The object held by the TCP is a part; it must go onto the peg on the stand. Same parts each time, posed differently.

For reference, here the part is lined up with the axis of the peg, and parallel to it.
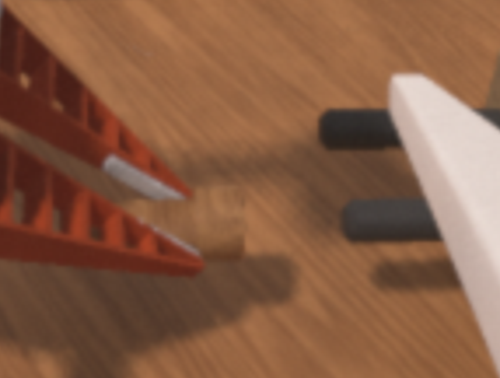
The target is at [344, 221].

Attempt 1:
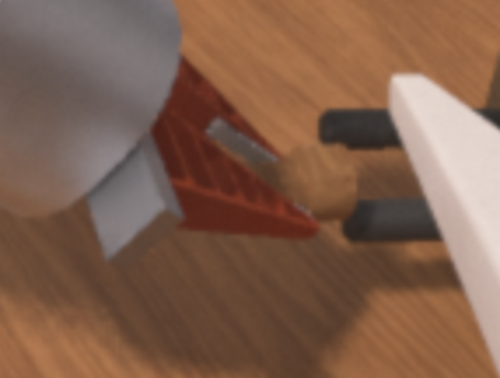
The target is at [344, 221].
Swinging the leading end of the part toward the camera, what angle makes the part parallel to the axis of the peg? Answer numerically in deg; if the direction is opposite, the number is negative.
13
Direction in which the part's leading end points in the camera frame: [0.95, -0.04, 0.30]
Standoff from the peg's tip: 3.1 mm

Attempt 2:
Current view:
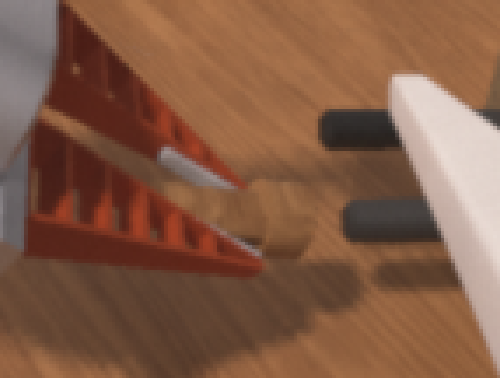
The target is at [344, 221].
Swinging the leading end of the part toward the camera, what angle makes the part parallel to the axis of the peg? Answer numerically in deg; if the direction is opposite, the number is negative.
19
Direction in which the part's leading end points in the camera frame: [0.92, 0.14, 0.38]
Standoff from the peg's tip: 13.5 mm
